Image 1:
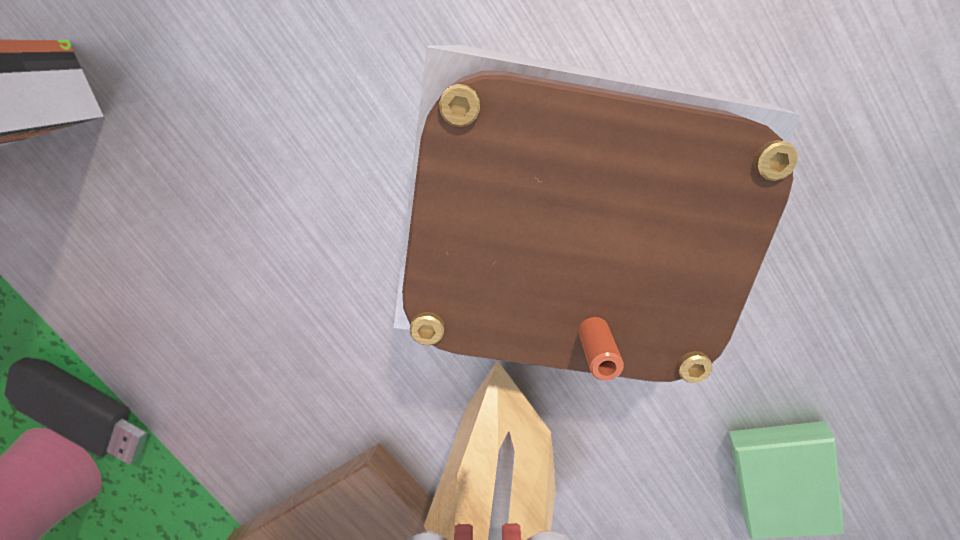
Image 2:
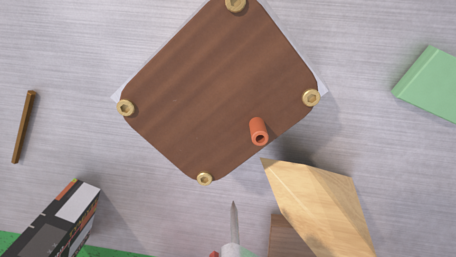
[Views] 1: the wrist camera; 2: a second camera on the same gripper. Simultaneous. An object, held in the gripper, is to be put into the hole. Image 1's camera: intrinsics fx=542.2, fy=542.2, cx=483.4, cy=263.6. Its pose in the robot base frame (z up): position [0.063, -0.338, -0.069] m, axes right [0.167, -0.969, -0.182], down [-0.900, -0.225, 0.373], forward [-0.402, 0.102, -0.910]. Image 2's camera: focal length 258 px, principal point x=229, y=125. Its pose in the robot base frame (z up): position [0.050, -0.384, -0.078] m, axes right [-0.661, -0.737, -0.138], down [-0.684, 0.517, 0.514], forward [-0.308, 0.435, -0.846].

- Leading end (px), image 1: x=508, y=432
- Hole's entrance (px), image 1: x=607, y=368
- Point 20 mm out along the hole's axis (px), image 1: x=638, y=455
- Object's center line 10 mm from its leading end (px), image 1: x=502, y=492
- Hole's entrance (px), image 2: x=260, y=139
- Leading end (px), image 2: x=233, y=201
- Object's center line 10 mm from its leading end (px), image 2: x=234, y=230
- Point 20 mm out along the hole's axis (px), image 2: x=268, y=174
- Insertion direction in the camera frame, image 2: [0.00, -0.41, 0.91]
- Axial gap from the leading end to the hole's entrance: 13 mm
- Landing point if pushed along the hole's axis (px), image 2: x=232, y=176
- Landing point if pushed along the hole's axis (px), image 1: x=505, y=378

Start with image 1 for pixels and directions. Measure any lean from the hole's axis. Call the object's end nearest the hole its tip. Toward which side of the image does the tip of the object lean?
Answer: Right

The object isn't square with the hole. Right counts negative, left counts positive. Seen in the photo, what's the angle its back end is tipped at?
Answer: 9°

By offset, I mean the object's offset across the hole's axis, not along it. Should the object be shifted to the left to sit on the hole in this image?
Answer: No

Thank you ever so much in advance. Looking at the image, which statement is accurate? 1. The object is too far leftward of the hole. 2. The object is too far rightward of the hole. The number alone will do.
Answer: 1

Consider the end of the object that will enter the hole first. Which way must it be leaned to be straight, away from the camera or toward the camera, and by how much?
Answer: Away from the camera, 6°

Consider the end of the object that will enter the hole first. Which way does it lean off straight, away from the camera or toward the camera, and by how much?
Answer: Toward the camera, 6°
